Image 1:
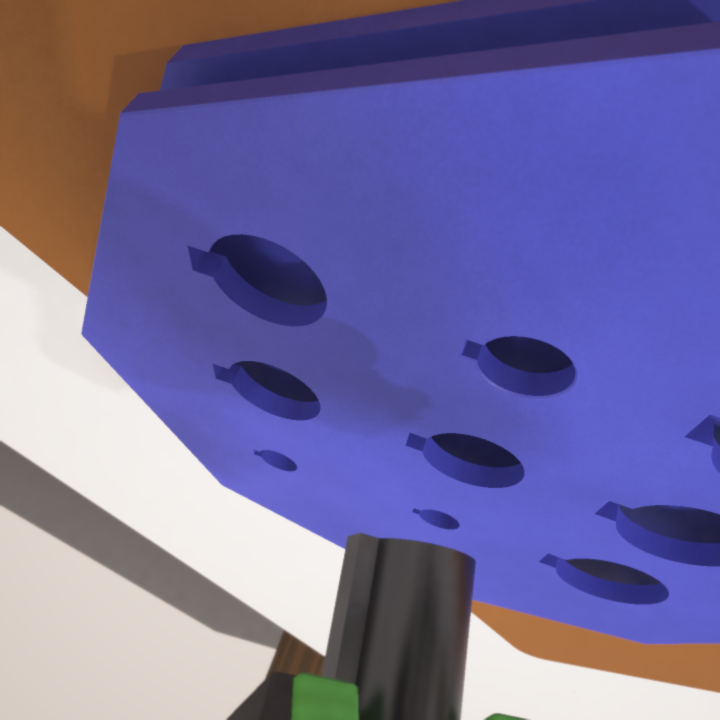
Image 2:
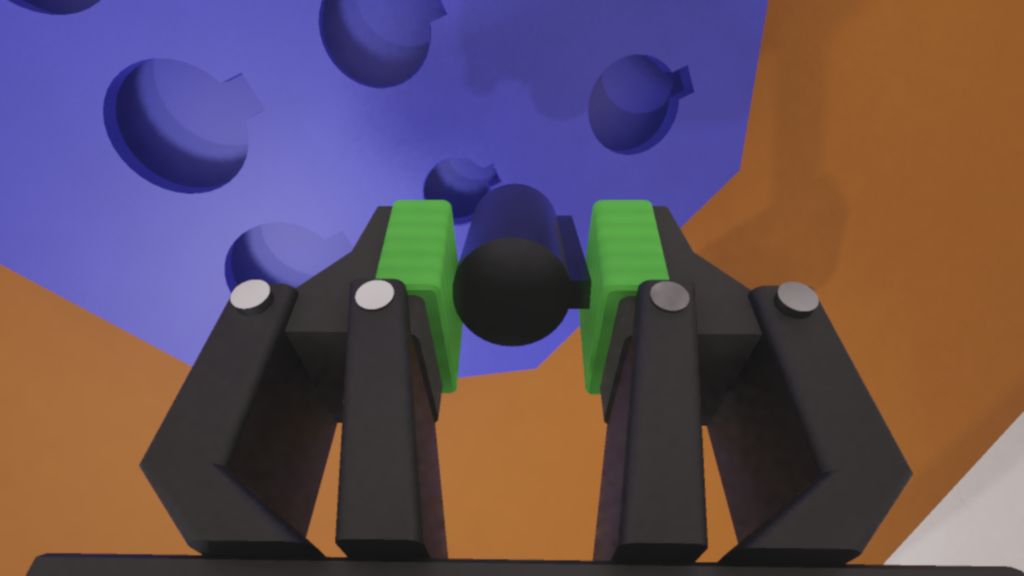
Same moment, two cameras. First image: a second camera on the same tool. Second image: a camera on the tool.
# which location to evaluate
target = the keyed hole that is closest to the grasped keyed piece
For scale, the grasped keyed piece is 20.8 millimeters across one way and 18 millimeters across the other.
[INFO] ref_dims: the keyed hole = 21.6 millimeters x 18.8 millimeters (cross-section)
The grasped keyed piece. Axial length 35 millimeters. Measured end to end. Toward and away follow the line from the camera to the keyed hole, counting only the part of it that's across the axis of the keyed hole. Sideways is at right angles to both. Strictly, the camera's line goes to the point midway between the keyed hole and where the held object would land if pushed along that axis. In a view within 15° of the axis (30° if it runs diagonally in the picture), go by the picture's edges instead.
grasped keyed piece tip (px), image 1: [419, 553]
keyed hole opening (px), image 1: [524, 369]
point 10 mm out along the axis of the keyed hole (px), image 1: [514, 411]
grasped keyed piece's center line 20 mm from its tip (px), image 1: [400, 692]
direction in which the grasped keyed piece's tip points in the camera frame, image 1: [0.18, -0.87, 0.45]
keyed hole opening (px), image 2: [457, 192]
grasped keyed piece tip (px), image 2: [514, 226]
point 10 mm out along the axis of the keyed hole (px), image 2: [461, 202]
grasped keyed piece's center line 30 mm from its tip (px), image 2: [512, 281]
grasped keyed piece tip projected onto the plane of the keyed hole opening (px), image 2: [487, 178]
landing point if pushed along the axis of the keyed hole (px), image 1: [478, 353]

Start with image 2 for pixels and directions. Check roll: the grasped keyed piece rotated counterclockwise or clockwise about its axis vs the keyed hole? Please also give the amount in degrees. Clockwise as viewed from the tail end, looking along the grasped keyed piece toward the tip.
clockwise, 24°

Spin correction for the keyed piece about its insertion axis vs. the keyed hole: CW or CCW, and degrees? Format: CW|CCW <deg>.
CCW 24

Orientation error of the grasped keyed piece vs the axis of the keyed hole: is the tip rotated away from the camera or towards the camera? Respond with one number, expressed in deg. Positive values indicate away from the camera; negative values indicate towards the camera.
6

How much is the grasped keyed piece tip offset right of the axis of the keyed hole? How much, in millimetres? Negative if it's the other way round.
9.3

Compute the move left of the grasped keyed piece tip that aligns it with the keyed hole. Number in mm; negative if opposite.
9.3

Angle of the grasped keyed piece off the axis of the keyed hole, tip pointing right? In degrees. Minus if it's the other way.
10

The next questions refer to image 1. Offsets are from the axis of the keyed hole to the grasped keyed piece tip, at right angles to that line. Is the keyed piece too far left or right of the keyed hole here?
left

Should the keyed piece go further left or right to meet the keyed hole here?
right
